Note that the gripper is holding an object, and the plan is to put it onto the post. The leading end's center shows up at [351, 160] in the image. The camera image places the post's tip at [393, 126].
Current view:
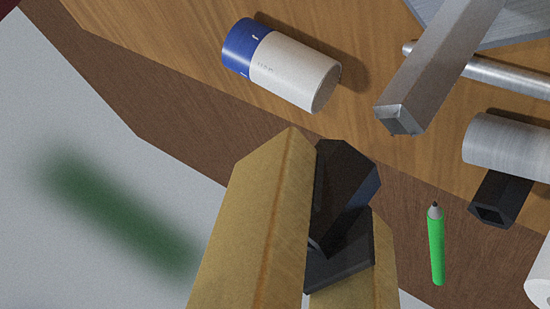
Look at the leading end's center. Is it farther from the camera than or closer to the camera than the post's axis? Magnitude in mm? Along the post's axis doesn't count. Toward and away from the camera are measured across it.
Farther, 20 mm
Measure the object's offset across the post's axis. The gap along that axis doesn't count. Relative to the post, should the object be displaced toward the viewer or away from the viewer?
Toward the viewer
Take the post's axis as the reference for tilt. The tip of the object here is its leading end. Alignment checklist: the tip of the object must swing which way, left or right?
left
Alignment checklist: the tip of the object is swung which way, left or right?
right
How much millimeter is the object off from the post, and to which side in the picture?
4 mm to the left
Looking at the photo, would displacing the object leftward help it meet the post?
No
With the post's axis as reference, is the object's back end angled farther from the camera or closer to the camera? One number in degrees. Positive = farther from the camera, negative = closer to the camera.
0.8
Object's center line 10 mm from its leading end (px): [329, 190]
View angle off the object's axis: 68.8°
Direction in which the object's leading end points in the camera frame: [0.61, -0.75, 0.28]
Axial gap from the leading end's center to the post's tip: 4 mm
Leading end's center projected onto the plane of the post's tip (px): [359, 147]
